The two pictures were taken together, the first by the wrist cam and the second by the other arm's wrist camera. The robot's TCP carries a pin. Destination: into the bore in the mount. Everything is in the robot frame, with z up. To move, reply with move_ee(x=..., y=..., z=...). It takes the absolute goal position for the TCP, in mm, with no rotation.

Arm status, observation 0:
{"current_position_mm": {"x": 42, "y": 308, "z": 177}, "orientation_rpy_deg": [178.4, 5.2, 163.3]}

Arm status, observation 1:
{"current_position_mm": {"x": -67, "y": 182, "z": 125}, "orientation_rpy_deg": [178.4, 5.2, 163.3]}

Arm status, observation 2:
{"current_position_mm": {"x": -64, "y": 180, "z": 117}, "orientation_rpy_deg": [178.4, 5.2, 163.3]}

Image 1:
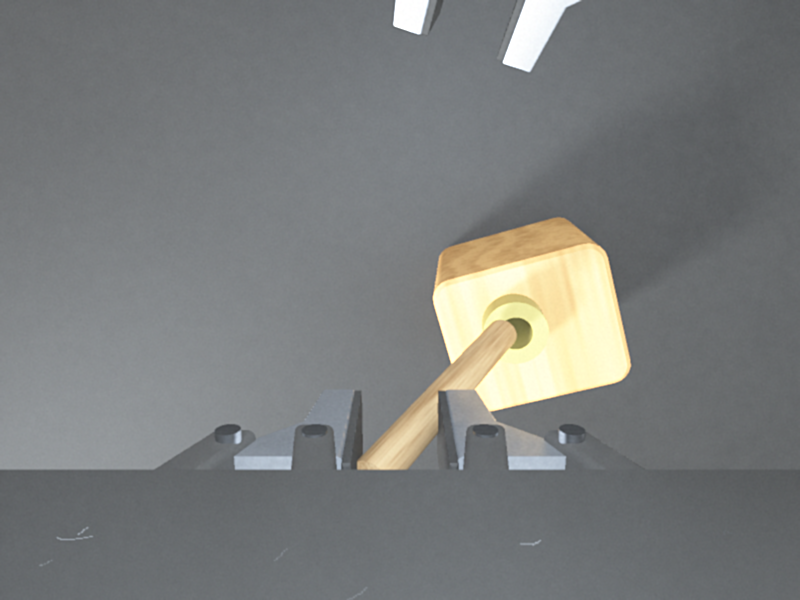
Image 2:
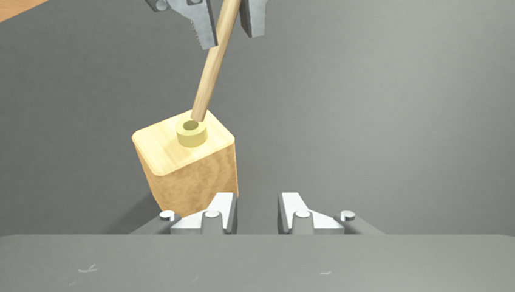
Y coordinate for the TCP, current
180 mm

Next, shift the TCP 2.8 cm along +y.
move_ee(x=-64, y=208, z=117)
